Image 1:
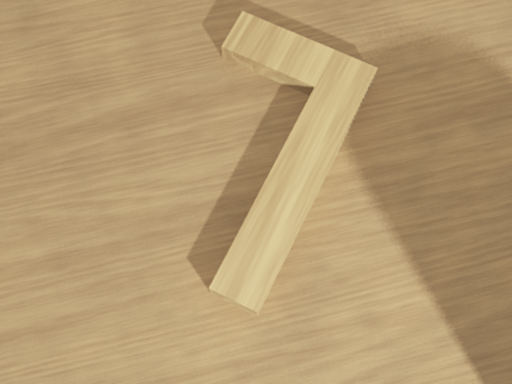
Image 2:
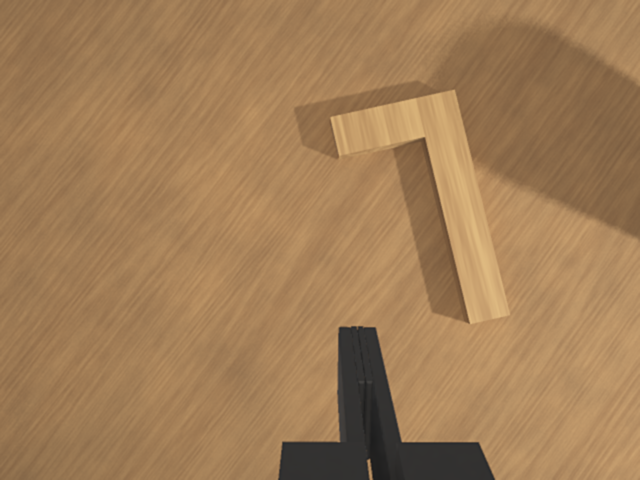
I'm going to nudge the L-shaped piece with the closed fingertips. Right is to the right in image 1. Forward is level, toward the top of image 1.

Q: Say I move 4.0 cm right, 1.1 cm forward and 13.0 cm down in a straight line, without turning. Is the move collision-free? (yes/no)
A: yes
